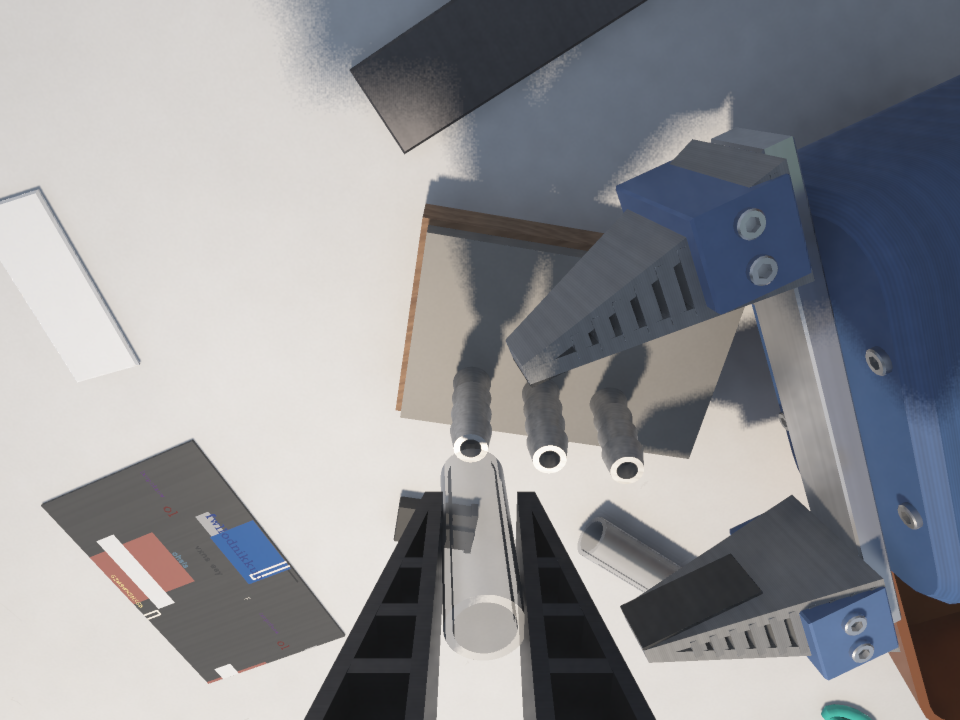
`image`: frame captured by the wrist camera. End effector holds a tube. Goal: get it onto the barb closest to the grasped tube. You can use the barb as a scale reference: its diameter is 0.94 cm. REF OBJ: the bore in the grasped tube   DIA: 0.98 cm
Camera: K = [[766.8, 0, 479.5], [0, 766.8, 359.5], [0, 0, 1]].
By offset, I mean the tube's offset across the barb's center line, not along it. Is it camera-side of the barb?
Yes.
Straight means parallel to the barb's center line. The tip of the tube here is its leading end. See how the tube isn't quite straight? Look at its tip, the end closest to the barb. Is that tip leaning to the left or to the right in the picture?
Left
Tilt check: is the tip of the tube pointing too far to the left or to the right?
left
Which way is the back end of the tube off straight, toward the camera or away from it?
Toward the camera, by 5.0°.
